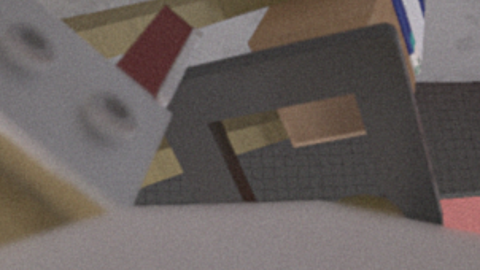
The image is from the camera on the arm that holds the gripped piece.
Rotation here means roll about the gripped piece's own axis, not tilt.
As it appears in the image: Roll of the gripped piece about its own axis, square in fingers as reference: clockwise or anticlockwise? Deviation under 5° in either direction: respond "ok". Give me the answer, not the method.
clockwise
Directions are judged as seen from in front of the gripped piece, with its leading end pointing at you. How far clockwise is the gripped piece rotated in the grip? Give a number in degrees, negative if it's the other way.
-31
